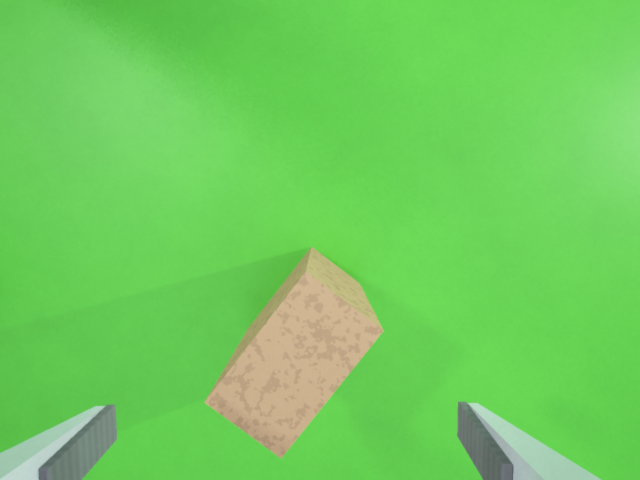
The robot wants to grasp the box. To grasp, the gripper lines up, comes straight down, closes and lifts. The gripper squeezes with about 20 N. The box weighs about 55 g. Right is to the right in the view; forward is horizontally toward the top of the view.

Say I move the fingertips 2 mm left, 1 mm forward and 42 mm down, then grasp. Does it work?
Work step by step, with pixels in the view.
Open fingertips: (165, 362) and (415, 360)
Their height above the table: 90 mm
Way in: clear.
The fingers overlap it by 5 mm from their tips.
Width at the pads: 53 mm
Once gripped, the pads press on it about 15° from head-on.
Weight: about 55 g
Center of mass: (299, 329), 0 mm horizontally from the middle of where it's gripped
The pads can hold that.
Answer: Yes

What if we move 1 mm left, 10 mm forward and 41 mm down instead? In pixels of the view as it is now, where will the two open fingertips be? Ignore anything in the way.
(166, 339) and (419, 337)

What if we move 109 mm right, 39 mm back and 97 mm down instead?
(416, 396) and (600, 395)
